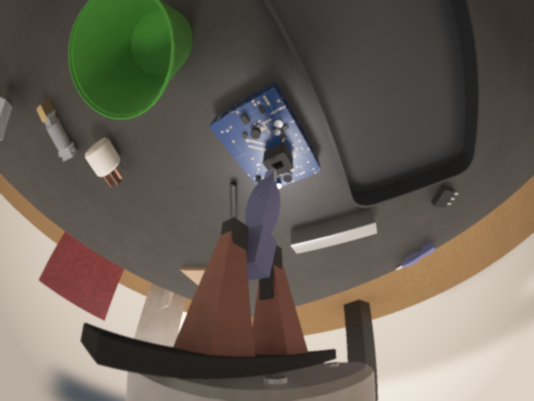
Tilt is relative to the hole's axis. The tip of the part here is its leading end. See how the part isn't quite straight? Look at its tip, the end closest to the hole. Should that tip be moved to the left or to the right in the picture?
Left
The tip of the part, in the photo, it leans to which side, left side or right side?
right
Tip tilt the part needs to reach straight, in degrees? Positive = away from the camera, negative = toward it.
-6°
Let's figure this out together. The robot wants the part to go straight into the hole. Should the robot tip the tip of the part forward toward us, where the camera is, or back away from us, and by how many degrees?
Forward toward us, 6 degrees.
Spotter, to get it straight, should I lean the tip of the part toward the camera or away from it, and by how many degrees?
Toward the camera, 6°
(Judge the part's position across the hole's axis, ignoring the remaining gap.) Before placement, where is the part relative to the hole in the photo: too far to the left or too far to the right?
It's too far to the left.
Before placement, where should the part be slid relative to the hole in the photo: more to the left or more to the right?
It should be slid more to the right.
